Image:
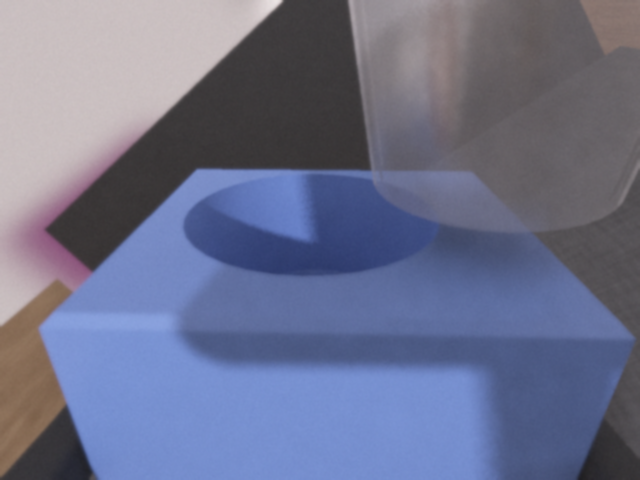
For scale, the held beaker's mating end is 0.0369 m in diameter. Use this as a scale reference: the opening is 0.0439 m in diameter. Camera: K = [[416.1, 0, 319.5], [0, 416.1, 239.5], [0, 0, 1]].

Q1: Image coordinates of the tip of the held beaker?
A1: (487, 175)
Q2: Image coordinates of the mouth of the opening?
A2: (311, 211)
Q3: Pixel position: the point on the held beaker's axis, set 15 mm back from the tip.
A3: (501, 77)
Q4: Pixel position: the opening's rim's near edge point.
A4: (277, 274)
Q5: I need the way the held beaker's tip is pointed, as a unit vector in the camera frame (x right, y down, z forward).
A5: [0.08, 0.86, 0.51]
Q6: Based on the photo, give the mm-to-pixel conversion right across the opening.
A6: 5.5
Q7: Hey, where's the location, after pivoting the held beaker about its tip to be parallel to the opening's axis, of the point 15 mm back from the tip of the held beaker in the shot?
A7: (506, 76)
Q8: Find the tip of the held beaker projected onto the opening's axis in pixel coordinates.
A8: (311, 169)
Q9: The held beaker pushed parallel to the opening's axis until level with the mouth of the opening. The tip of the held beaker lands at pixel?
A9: (479, 218)
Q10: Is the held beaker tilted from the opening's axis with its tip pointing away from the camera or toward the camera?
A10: away
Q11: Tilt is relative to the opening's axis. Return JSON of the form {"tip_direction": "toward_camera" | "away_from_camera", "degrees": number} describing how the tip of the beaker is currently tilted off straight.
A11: {"tip_direction": "away_from_camera", "degrees": 5}
